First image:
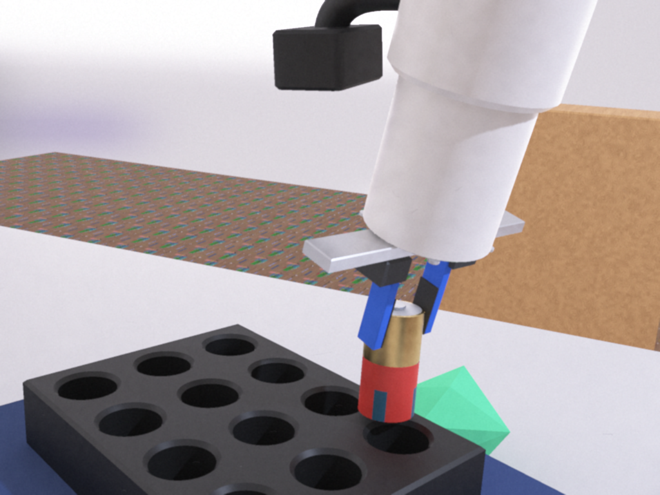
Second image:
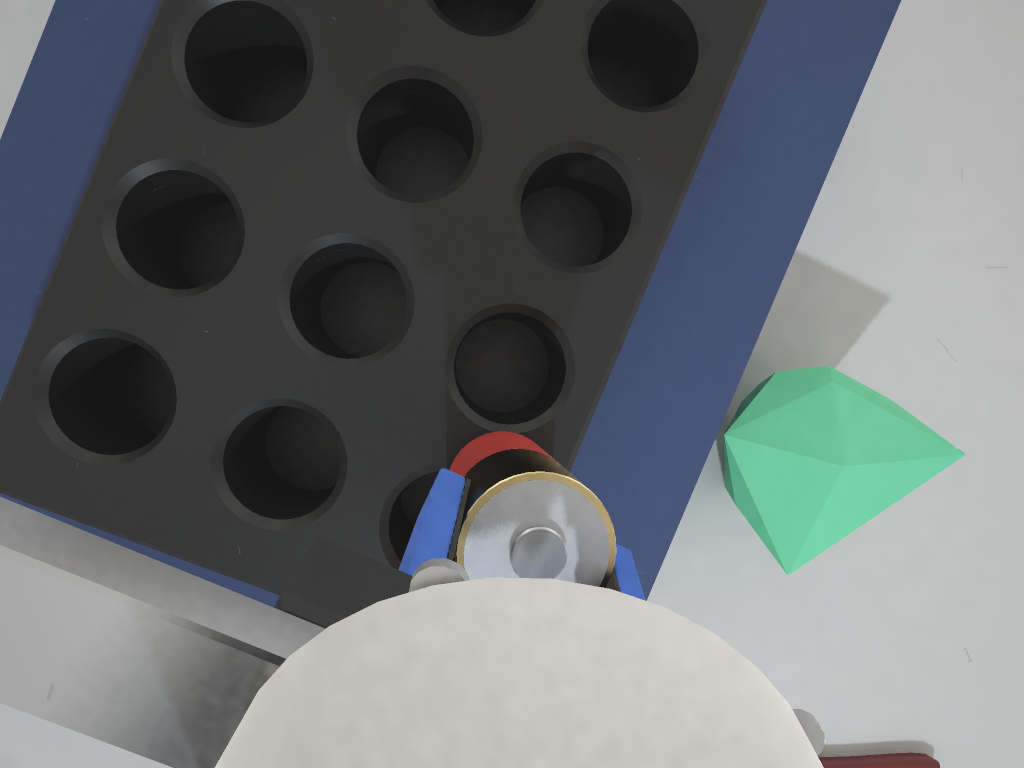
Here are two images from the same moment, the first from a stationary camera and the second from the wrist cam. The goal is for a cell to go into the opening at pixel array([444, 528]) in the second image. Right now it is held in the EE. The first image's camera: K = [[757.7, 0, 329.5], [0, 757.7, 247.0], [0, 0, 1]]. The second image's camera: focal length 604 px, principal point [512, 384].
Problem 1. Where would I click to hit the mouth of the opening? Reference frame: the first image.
[398, 435]

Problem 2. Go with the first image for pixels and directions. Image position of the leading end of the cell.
[385, 410]

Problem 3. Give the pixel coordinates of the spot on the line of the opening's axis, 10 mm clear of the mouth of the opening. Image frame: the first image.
[399, 415]

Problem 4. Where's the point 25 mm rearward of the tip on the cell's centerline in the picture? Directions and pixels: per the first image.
[390, 359]

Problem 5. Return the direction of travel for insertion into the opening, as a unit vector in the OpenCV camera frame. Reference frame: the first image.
[-0.05, 0.96, 0.27]

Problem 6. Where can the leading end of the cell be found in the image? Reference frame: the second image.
[501, 485]

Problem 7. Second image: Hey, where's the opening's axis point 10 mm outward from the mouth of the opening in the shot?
[443, 541]

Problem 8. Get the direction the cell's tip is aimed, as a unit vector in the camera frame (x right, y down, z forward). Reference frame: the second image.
[-0.13, -0.05, 0.99]

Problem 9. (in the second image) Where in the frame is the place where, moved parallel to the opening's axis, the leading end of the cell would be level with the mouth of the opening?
[500, 482]

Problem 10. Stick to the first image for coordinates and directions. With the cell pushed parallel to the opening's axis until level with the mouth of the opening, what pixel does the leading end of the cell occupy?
[385, 416]

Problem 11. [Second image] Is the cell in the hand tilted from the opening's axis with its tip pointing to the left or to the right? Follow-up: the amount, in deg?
3° left

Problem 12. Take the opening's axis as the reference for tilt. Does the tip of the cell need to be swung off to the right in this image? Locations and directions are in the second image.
Yes.

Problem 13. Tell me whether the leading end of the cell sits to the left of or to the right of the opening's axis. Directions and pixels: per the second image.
right

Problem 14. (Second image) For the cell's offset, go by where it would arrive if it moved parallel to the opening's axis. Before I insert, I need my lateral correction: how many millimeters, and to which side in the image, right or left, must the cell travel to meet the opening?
13.7 mm, left

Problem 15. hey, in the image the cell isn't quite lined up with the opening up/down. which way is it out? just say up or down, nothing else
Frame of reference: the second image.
up

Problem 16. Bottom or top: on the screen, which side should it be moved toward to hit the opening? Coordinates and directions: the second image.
bottom

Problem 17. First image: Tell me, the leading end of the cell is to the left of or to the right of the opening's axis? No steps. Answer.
left

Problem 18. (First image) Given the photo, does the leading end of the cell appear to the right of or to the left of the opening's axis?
left
